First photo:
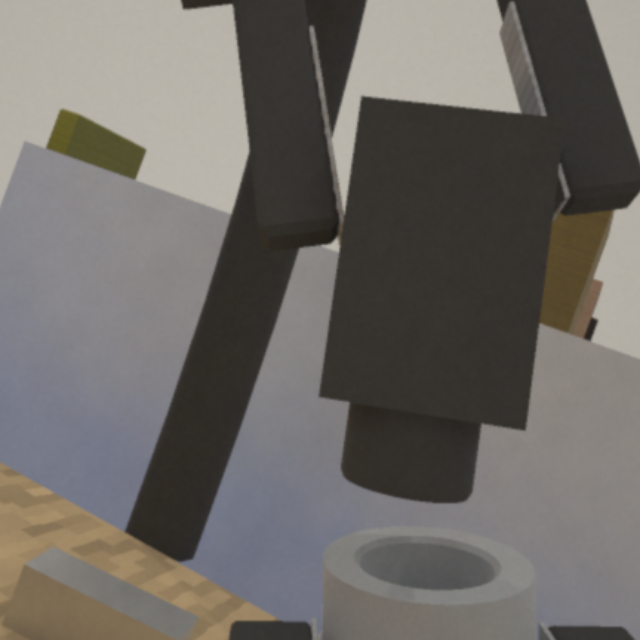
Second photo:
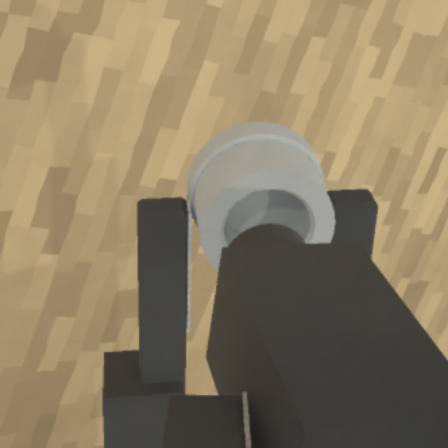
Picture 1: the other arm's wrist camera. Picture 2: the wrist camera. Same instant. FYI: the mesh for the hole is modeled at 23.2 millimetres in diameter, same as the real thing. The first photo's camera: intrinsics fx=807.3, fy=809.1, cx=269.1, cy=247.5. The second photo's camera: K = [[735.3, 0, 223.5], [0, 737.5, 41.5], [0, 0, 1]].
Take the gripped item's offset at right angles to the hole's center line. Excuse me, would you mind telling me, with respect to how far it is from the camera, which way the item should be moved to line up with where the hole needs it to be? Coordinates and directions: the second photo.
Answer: Farther from the camera

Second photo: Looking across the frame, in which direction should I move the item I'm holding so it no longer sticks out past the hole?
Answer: To the right.

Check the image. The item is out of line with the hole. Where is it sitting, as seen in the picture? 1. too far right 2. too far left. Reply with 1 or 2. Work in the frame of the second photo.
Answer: 2

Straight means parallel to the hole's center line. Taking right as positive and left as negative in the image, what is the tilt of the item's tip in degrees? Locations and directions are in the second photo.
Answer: -8°

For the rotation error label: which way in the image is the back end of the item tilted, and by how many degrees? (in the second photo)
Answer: Right, 8°
